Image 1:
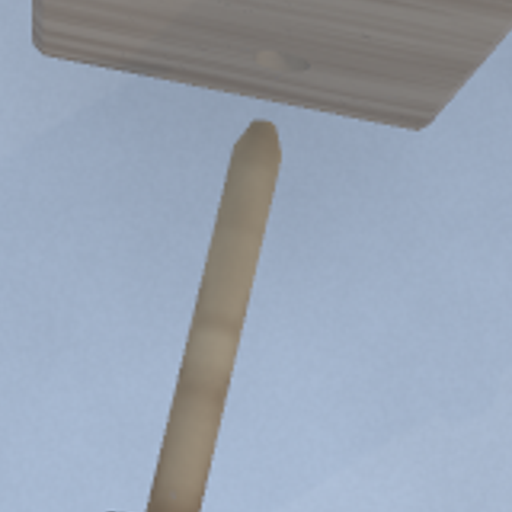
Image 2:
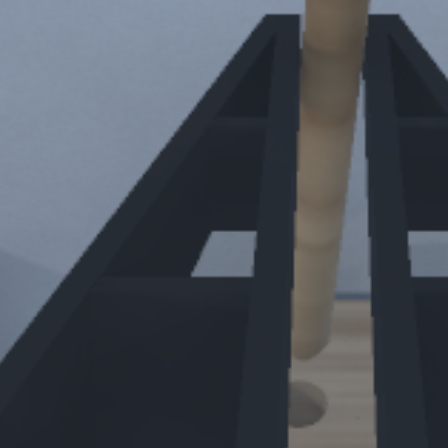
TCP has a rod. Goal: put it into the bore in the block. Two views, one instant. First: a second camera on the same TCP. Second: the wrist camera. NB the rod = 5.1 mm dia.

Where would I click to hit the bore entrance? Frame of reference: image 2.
(298, 404)
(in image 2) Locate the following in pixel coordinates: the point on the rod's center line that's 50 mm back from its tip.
(333, 41)
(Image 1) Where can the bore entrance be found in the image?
(281, 61)
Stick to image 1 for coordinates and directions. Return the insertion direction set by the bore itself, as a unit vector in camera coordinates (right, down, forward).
[0.18, -0.98, 0.09]
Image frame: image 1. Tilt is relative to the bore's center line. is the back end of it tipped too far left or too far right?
left
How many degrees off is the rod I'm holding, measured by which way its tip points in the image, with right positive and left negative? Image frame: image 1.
3°
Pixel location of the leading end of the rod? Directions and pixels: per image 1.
(263, 125)
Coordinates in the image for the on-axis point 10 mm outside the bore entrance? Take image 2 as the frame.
(297, 341)
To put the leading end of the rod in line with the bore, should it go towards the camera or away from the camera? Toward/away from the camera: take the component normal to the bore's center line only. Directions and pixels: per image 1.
Towards
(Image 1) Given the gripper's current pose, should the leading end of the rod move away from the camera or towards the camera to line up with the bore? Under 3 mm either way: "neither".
neither
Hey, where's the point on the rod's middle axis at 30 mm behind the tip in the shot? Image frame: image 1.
(199, 399)
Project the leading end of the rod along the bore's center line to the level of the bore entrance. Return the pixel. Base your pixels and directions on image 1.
(274, 66)
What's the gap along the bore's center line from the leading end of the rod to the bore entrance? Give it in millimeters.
6.3 mm
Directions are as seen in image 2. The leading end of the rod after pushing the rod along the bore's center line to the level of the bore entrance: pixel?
(303, 388)
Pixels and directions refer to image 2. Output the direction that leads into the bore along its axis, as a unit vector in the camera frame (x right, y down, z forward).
[0.00, 0.78, 0.63]
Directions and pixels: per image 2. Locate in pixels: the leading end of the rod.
(303, 349)
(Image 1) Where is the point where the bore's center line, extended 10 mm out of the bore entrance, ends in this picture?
(264, 156)
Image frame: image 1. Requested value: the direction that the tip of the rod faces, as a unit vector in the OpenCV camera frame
[0.23, -0.94, 0.25]
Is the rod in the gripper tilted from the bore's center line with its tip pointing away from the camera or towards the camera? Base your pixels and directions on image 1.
Away
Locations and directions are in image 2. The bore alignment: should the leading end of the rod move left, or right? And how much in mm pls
Left, 0.5 mm
